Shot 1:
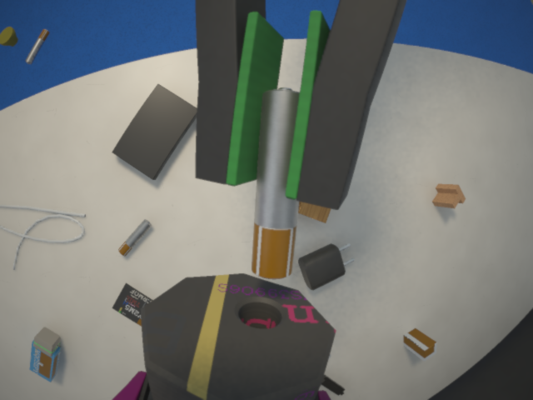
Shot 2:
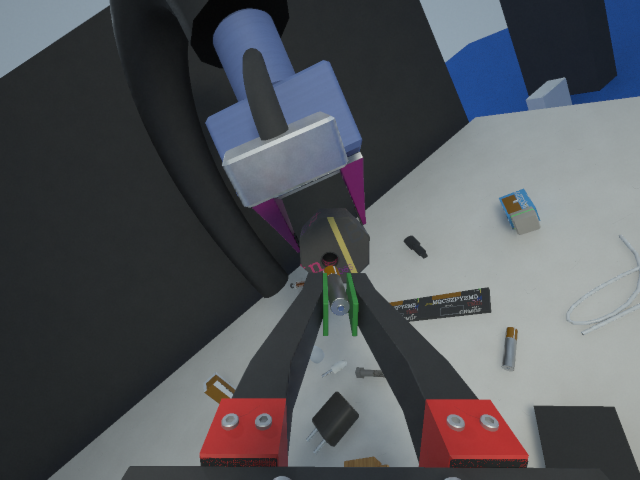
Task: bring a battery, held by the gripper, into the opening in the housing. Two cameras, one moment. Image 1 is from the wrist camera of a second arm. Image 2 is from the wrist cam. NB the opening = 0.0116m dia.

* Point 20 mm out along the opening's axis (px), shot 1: (271, 243)
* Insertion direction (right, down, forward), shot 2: [0.00, -0.26, 0.97]
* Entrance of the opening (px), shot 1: (260, 311)
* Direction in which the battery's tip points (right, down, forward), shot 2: [-0.08, -0.31, 0.95]
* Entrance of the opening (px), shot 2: (330, 261)
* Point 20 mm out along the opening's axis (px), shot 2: (331, 271)
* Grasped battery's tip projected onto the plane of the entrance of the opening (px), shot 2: (330, 267)
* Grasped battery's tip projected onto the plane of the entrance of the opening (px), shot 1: (266, 303)
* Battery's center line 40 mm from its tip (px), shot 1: (283, 110)

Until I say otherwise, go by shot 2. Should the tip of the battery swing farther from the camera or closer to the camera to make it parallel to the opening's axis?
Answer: Farther
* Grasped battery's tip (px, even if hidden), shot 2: (330, 272)

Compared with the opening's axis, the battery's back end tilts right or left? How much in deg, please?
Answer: Right, 5 degrees

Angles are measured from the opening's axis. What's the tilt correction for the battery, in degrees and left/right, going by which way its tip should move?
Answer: 5° right

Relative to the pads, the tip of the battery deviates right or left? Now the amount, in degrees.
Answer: Left, 5 degrees
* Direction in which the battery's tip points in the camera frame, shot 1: [-0.07, 0.98, 0.19]
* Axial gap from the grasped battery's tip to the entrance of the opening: 10.4 mm

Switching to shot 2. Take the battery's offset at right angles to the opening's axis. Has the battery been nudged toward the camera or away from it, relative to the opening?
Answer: Away from it

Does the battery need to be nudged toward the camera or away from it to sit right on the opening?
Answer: Toward it
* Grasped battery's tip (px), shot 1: (271, 271)
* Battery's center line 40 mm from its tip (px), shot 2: (339, 303)

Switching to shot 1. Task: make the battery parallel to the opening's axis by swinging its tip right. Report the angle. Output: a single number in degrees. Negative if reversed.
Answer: -4

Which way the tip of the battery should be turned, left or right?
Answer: It should be turned to the left.

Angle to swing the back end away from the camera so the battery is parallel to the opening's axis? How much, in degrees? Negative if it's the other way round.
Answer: -4

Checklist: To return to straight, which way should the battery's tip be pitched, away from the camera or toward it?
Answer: The tip should be pitched 4° away from the camera.
